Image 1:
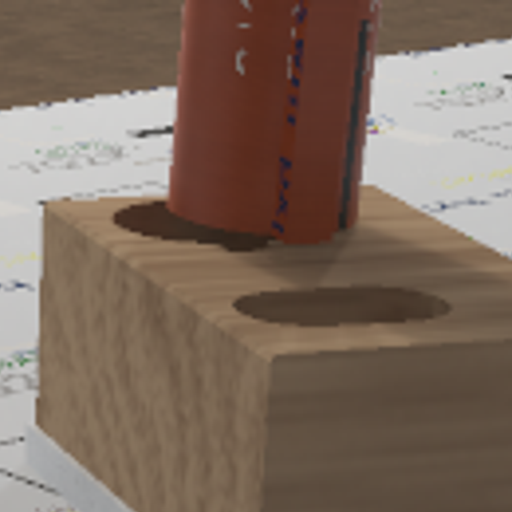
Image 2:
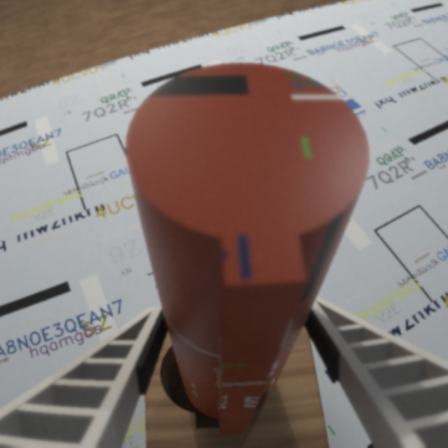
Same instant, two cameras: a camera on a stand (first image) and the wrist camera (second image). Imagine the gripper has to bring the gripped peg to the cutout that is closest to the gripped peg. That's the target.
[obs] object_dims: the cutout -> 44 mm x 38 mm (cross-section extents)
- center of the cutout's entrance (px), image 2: (204, 372)
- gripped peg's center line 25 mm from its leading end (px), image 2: (229, 361)
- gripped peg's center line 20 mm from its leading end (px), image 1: (272, 109)
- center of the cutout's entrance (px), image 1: (207, 221)
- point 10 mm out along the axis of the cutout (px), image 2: (202, 365)
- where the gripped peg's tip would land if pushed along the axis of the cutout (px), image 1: (261, 223)
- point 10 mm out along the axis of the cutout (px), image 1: (209, 170)
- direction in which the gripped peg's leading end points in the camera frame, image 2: [-0.04, 0.68, 0.73]
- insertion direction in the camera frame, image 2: [0.00, 0.69, 0.72]
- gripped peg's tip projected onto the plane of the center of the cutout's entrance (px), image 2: (228, 378)
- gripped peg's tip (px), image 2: (228, 377)

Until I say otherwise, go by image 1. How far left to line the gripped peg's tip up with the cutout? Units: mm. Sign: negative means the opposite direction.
10.8

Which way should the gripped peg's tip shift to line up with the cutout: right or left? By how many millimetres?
10.8 mm left

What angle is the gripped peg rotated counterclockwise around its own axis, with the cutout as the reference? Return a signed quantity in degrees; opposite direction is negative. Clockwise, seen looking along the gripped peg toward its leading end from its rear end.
-2
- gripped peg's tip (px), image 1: (262, 211)

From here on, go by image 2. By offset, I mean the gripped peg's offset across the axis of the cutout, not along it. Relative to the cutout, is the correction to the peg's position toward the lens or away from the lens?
Away from the lens

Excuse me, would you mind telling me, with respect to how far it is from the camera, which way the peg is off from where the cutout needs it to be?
Too near the camera

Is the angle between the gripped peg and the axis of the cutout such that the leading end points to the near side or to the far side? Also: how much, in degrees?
1° to the far side
